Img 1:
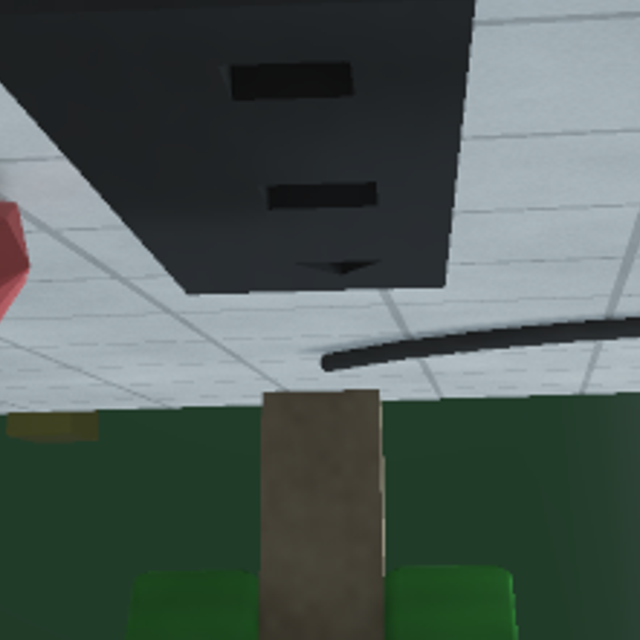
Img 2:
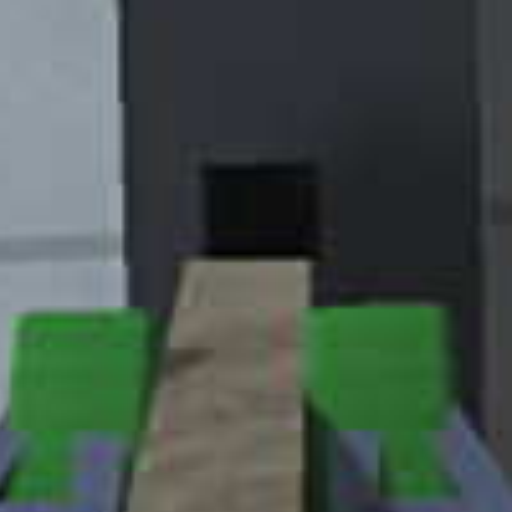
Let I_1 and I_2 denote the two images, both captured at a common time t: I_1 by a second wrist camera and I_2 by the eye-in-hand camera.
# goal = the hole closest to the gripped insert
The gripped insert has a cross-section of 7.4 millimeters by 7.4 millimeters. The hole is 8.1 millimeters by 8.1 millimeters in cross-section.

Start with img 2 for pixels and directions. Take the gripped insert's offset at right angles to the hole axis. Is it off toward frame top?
No

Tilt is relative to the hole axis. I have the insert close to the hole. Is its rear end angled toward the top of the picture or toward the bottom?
Bottom

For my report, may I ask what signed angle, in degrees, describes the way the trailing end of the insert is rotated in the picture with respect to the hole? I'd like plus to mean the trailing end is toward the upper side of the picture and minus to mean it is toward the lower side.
-5.0°
